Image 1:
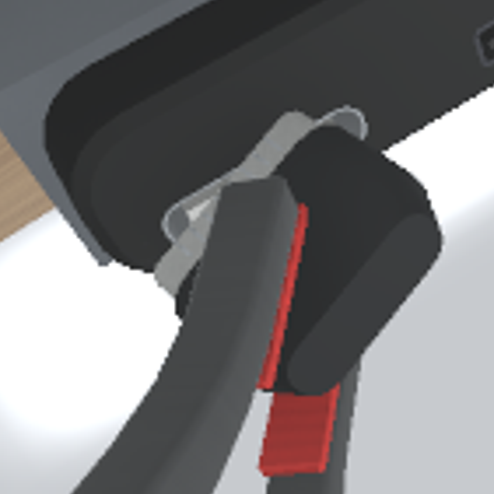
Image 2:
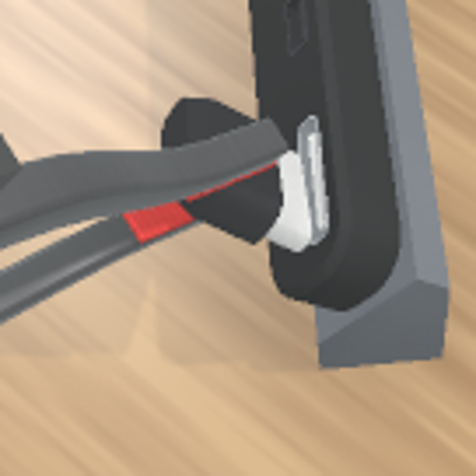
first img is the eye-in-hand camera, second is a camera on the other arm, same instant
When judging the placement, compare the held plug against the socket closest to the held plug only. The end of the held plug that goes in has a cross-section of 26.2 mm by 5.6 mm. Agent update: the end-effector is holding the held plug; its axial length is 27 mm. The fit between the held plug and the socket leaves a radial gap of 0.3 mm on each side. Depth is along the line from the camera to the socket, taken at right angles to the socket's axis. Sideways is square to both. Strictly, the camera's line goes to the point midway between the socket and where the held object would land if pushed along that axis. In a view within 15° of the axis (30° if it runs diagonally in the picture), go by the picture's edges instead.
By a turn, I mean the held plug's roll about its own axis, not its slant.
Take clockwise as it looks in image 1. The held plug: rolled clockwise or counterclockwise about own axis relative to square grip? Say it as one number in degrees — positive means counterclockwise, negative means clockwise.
16
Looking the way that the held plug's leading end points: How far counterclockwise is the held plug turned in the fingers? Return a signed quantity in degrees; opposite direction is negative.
16
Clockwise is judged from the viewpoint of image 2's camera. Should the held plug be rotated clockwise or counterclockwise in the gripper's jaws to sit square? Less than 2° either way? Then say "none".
Clockwise
